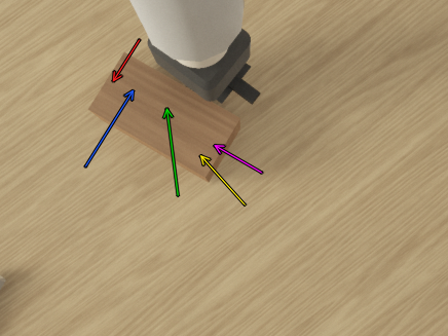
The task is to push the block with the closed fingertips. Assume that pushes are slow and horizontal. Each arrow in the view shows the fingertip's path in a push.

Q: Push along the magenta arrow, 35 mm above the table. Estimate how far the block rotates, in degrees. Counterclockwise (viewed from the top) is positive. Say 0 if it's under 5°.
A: 0
